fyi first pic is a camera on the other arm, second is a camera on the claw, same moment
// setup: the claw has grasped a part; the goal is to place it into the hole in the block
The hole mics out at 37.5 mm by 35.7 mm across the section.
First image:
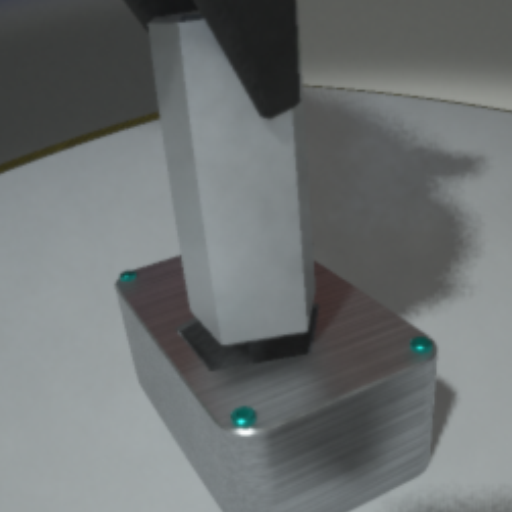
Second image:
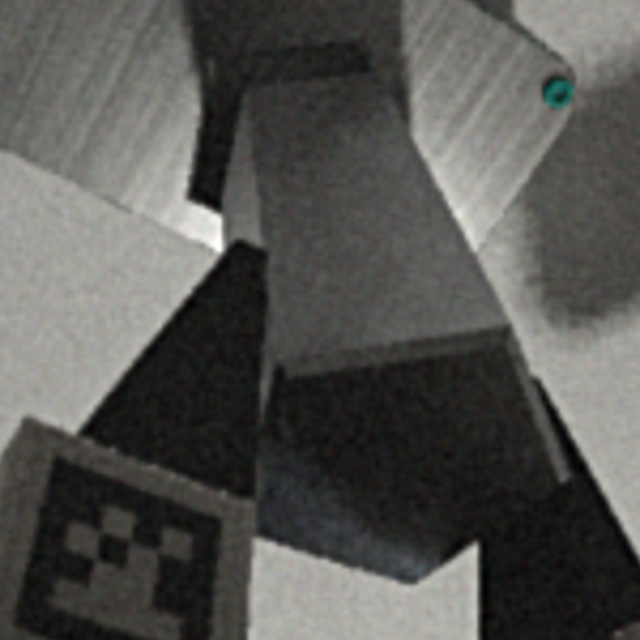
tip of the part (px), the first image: [256, 313]
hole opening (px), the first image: [250, 327]
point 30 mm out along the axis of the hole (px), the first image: [237, 219]
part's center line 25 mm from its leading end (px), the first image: [246, 221]
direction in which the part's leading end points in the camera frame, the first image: [0.05, 0.81, 0.59]
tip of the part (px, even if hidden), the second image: [318, 160]
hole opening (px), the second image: [298, 147]
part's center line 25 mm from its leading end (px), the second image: [338, 231]
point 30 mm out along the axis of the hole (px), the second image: [317, 229]
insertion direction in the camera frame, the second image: [-0.17, -0.43, 0.89]
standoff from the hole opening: 4.9 mm
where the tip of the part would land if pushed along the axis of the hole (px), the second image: [315, 149]
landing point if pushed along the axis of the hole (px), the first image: [258, 330]
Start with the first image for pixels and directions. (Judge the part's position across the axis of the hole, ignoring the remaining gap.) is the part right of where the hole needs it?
yes
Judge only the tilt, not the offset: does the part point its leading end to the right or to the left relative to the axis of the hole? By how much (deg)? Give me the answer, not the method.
0°
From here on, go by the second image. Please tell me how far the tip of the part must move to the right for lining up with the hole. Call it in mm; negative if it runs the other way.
-2.6
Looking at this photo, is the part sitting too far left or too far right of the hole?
It's sitting too far right.
